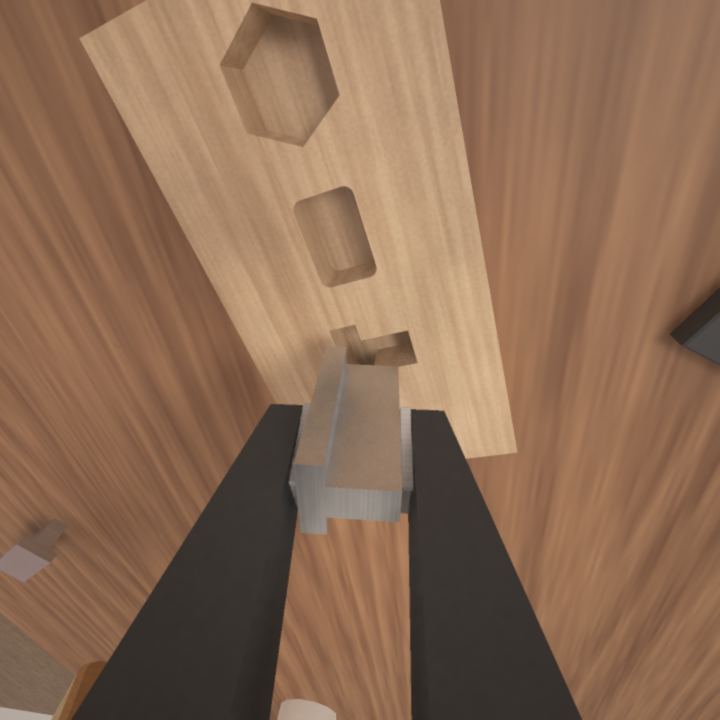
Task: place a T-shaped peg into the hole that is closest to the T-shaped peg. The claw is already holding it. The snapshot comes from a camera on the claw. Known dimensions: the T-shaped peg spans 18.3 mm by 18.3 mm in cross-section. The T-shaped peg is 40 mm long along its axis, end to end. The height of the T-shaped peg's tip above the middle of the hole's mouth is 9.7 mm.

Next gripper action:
Tilt the T-shaped peg's back end 4 deg left and 2 deg away from the camera, pivoting on its tip. Turn it 19 deg counterclockwise, as seen from its back end. Move the T-shaped peg 2.4 mm right and 1.8 mm towards the camera. Then guide it straight in.

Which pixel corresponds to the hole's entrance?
(376, 354)

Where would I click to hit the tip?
(362, 377)

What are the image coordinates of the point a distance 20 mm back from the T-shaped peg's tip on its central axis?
(356, 429)

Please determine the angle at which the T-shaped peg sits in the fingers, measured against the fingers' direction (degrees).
15

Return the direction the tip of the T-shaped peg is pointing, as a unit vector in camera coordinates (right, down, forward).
[0.07, -0.52, 0.85]

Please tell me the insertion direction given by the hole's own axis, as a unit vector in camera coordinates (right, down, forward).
[0.14, -0.54, 0.83]

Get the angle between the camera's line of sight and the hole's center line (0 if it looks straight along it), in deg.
33

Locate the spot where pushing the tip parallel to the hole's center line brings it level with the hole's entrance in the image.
(366, 358)
